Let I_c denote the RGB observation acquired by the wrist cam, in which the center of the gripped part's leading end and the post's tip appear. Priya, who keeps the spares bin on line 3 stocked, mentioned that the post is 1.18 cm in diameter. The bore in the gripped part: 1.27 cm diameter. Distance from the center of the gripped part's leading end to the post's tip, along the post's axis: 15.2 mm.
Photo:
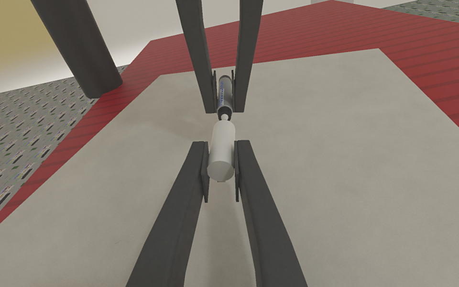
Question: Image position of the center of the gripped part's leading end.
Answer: [224, 129]
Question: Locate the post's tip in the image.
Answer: [224, 120]
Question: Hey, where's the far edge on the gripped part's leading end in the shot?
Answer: [224, 138]
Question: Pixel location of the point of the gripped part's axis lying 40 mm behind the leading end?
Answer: [221, 164]
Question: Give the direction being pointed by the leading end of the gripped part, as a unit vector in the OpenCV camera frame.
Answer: [0.03, -0.58, 0.81]
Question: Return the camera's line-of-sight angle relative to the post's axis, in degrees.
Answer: 30°
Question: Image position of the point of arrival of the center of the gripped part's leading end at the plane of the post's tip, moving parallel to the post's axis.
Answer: [224, 119]
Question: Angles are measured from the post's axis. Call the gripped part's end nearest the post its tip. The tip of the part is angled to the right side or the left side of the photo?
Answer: It is angled to the right side.
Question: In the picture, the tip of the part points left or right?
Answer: right
